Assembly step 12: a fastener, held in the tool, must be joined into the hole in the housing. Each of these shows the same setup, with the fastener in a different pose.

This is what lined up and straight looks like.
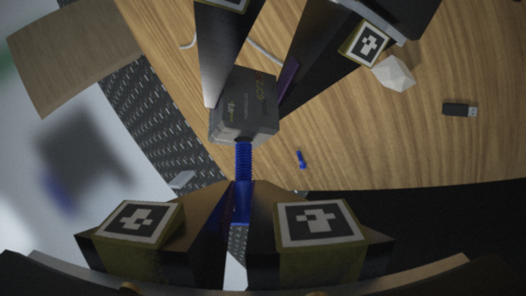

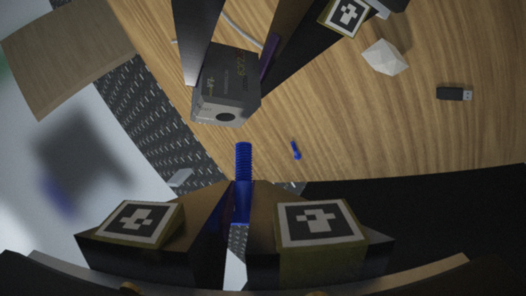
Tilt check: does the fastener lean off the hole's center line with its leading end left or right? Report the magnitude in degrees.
2° right

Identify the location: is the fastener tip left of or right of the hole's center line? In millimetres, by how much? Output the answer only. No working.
8.0 mm right
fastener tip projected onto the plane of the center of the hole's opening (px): [243, 122]

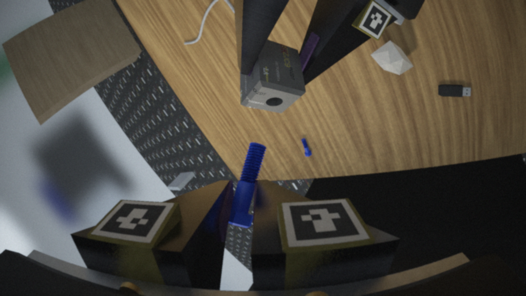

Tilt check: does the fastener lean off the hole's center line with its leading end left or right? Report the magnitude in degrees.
19° right

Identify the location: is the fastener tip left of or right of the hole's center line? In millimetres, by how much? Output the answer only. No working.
9.3 mm left
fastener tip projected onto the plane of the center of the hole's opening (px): [255, 95]

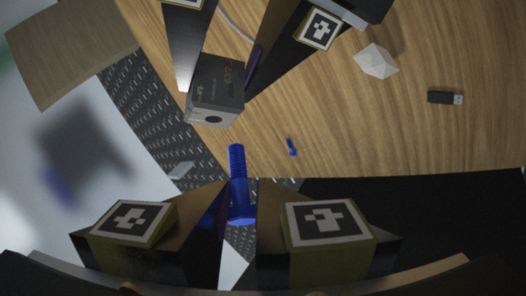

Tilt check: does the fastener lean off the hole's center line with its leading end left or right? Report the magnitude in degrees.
4° left

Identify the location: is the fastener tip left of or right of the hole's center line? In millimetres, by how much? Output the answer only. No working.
11.4 mm right
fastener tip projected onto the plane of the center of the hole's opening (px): [236, 116]

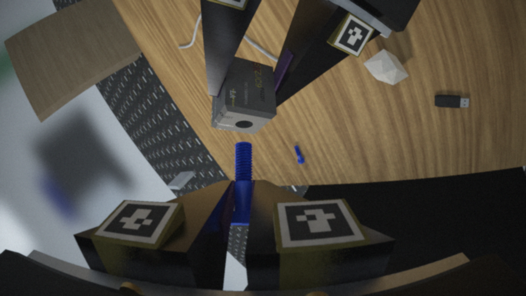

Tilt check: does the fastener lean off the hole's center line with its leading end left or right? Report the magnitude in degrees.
1° right

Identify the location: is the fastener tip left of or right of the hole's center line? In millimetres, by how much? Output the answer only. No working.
0.4 mm left
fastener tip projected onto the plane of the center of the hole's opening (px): [243, 118]

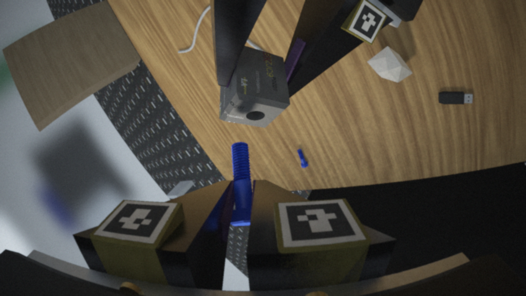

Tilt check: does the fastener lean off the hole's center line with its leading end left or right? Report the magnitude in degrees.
2° left

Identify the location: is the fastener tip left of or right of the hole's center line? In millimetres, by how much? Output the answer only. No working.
7.8 mm left
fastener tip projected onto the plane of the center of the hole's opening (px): [239, 119]

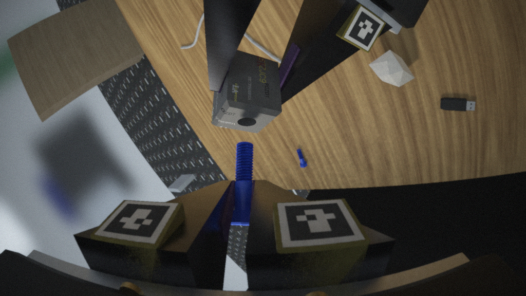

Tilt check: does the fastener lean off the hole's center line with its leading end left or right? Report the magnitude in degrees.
2° right

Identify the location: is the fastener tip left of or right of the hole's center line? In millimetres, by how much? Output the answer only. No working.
0.9 mm left
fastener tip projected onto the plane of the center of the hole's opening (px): [245, 123]
